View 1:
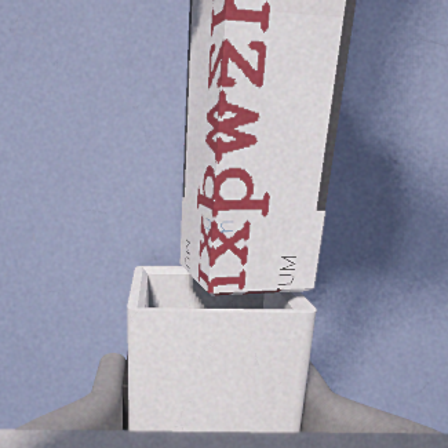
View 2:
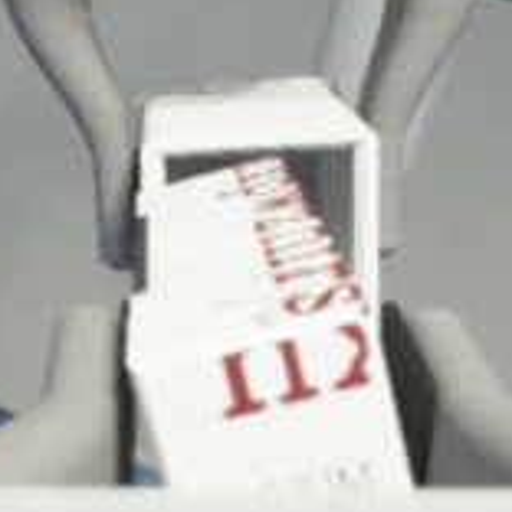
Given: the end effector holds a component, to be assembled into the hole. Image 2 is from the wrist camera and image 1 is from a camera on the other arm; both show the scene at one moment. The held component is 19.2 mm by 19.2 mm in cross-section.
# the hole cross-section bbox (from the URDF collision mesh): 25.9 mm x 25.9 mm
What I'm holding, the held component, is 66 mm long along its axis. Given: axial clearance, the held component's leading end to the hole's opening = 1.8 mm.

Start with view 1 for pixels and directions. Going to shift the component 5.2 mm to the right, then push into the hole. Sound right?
Not yet. That move goes the wrong way. Twist the component 12° clockwise, as seen from its tail end. Move the component 5.2 mm to the left. Then slide it straight in.

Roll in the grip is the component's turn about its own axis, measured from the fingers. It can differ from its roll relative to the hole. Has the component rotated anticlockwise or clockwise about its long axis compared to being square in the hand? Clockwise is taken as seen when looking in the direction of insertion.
anticlockwise

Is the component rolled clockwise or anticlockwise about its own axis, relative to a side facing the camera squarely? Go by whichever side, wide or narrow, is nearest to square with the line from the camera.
anticlockwise
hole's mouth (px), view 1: (213, 285)
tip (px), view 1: (241, 278)
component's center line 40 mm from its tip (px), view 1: (263, 32)
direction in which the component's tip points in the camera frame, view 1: [-0.02, 0.92, 0.38]
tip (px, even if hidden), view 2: (225, 241)
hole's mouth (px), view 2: (262, 246)
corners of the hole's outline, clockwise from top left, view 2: (162, 158), (356, 148), (356, 329), (172, 339)
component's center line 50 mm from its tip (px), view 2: (258, 373)
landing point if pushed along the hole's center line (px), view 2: (224, 237)
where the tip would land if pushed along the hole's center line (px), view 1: (240, 288)

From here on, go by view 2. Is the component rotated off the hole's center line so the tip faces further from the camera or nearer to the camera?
further

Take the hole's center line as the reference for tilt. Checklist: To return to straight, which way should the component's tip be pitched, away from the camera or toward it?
The tip should be pitched 2° toward the camera.
